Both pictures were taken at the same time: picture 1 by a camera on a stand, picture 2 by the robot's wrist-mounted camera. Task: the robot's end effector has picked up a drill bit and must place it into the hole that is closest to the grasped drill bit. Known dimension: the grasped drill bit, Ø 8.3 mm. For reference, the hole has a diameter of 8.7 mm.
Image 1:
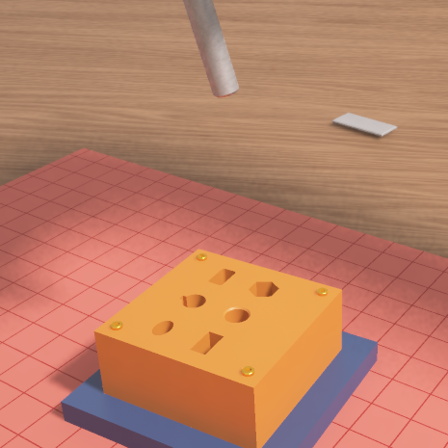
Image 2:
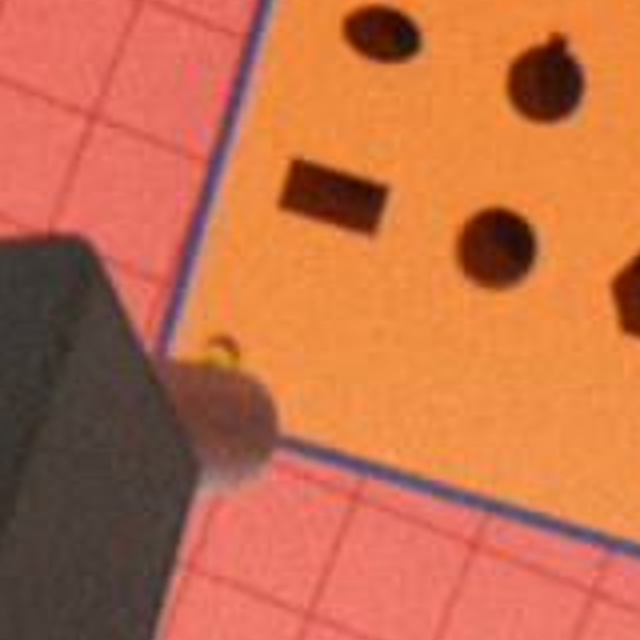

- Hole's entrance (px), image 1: [236, 314]
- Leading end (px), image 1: [226, 93]
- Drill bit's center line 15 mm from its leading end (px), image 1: [212, 47]
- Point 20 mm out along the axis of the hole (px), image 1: [233, 266]
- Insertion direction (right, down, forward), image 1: [0.00, 0.88, 0.47]
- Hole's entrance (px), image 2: [496, 247]
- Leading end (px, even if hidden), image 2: [221, 429]
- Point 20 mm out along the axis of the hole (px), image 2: [452, 274]
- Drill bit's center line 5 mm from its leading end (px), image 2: [194, 427]
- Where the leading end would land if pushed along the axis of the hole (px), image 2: [491, 258]
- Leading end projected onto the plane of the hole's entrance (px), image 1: [239, 316]

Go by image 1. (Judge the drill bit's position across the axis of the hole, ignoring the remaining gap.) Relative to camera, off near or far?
Near

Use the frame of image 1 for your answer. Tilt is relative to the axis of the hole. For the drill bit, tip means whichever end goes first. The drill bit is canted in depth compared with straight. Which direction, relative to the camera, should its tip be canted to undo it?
Away from the camera

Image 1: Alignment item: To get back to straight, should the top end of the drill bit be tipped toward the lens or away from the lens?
The top end should be tipped 4° toward the lens.

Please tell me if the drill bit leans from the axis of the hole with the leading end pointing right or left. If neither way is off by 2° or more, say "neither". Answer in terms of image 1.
Right

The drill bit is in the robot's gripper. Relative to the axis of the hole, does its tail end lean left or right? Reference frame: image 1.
Left
